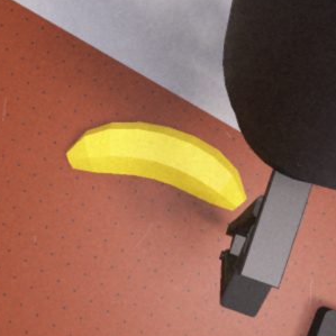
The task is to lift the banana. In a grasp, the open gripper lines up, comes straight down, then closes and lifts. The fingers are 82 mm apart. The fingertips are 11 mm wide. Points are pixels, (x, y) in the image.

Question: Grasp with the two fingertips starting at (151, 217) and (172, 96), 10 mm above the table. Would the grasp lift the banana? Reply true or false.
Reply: true
